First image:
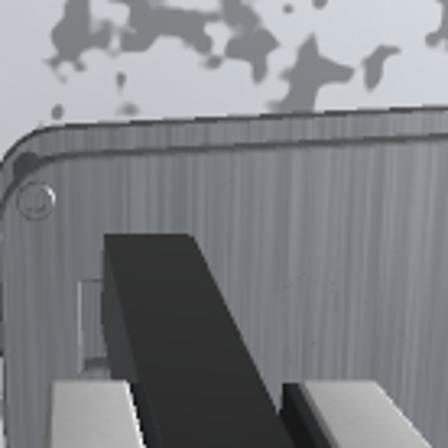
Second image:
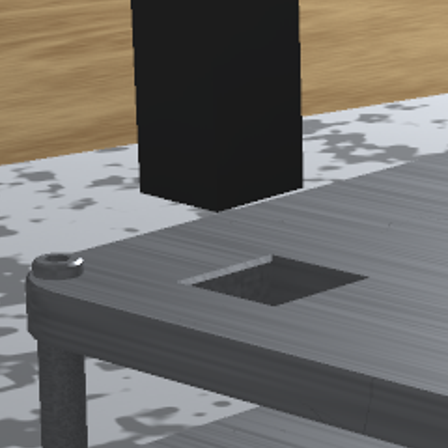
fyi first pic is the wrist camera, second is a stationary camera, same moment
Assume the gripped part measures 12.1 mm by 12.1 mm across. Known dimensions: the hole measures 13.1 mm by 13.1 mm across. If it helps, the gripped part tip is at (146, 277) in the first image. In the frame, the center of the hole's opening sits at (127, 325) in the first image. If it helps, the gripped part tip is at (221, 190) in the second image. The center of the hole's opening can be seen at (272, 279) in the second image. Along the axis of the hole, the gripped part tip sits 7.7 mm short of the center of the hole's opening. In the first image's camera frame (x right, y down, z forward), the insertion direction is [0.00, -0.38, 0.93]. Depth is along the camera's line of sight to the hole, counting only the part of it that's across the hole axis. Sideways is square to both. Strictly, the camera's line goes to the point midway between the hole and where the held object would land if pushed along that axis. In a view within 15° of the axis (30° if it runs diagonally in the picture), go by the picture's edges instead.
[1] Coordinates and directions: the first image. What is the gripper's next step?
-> Turn the gripped part 3° counterclockwise, as seen from its back end. Move the gripped part 5.0 mm left and 7.9 mm away from the camera. Then push it straight in.

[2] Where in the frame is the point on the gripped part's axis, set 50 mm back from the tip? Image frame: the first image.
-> (185, 403)

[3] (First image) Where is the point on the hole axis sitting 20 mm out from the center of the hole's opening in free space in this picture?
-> (142, 369)

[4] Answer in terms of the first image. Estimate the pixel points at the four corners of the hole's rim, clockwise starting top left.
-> (81, 284), (172, 279), (172, 366), (82, 370)

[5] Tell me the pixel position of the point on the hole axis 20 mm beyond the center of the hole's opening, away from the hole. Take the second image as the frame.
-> (270, 87)

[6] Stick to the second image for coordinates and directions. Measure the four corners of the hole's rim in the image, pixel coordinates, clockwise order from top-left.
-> (182, 281), (271, 256), (363, 277), (274, 304)

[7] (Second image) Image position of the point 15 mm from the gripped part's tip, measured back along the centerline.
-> (216, 48)

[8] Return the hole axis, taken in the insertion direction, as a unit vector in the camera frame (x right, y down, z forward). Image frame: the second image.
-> [0.05, 0.93, 0.35]

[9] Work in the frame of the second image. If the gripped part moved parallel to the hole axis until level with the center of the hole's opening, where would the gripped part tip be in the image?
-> (222, 261)

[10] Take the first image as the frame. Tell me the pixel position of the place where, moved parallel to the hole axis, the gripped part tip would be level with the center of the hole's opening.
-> (139, 263)
